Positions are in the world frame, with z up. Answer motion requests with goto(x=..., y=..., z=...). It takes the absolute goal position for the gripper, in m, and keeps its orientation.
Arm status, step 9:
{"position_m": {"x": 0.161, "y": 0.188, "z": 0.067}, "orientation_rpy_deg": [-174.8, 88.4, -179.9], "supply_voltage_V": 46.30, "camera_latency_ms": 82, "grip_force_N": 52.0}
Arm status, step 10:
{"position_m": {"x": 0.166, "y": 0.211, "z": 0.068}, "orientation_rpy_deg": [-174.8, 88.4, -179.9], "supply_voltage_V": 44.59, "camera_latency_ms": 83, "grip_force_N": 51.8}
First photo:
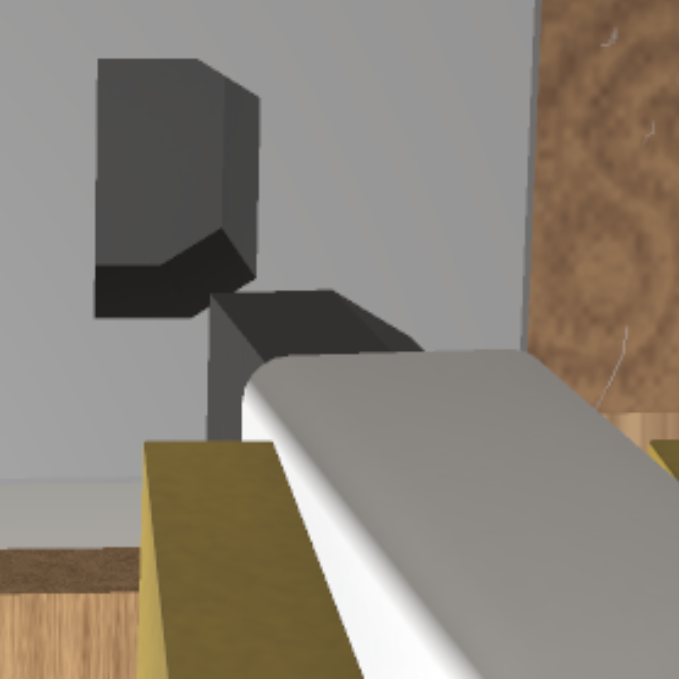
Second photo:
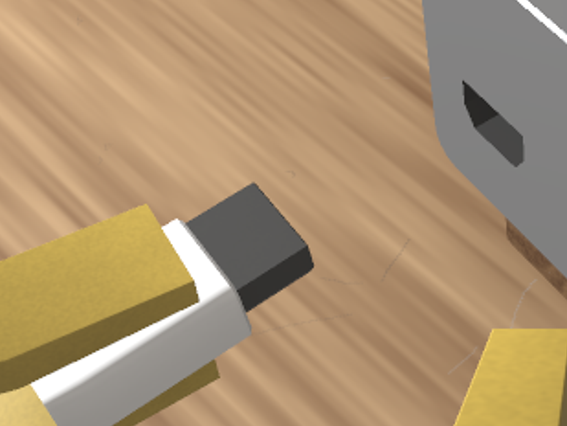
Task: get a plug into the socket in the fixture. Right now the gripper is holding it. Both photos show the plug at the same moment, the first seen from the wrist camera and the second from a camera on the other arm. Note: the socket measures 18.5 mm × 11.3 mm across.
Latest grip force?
51.8 N

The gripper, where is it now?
{"x": 0.166, "y": 0.211, "z": 0.068}

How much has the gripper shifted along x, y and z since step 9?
{"x": 0.005, "y": 0.023, "z": 0.001}
